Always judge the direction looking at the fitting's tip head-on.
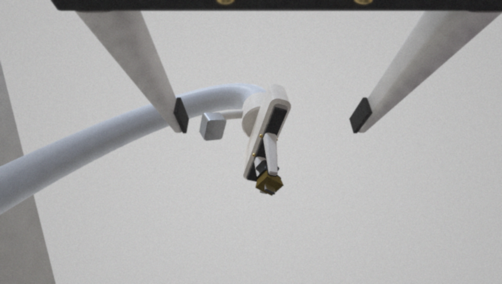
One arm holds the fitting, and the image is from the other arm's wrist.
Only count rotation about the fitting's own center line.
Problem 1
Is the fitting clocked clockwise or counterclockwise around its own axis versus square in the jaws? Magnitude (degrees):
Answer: 20 deg clockwise
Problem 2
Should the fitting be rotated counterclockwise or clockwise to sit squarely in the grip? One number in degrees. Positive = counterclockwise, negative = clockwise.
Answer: 20
